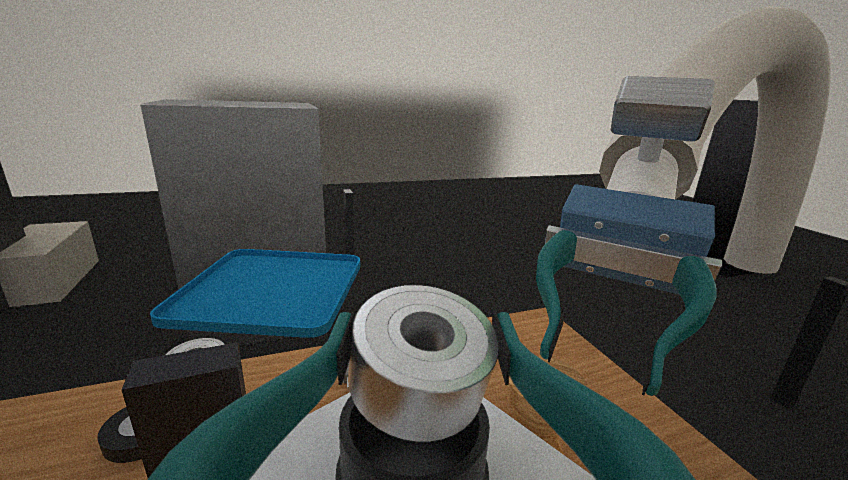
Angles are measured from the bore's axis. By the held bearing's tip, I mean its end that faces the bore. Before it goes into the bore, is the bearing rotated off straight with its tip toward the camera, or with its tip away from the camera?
It's rotated with its tip away from the camera.
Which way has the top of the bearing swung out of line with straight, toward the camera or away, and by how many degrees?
Toward the camera, 10°
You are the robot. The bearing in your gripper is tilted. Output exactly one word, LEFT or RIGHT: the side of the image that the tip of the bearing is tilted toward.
LEFT
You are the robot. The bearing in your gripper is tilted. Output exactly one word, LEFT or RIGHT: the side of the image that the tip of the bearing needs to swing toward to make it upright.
RIGHT
